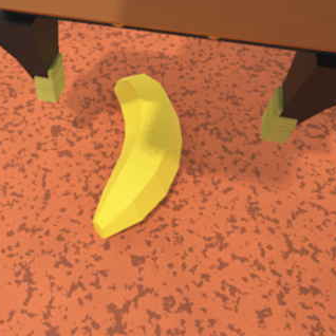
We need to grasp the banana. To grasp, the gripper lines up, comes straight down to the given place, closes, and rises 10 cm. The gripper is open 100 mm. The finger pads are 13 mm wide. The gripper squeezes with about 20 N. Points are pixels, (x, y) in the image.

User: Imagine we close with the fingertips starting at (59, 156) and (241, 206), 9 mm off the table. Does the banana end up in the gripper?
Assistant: Yes.
